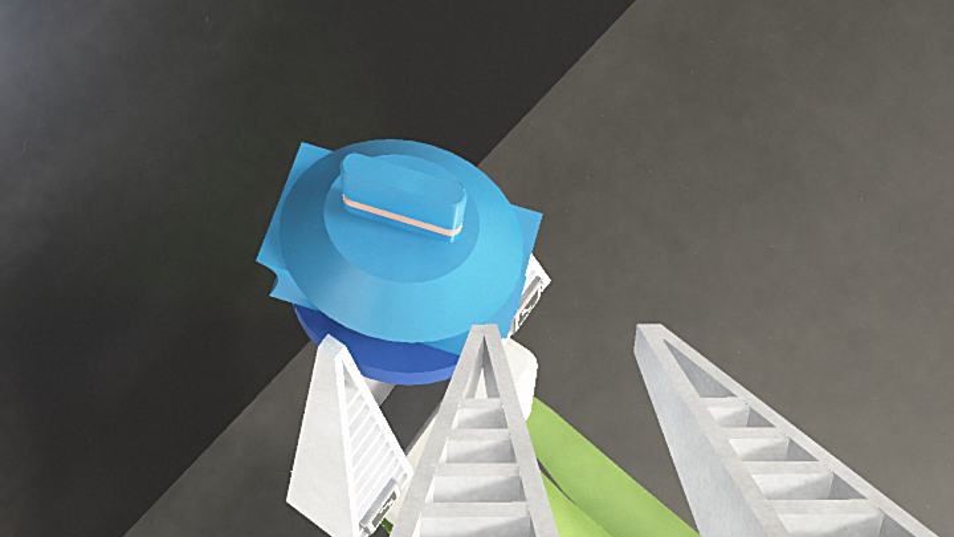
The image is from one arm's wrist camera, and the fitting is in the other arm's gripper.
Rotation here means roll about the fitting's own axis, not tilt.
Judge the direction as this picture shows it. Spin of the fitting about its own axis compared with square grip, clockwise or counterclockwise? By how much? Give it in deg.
Counterclockwise, 19 degrees
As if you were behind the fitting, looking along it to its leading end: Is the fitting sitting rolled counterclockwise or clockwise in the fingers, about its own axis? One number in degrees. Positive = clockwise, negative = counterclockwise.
19
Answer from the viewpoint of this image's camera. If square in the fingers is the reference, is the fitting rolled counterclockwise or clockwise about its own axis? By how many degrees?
Counterclockwise, 19 degrees
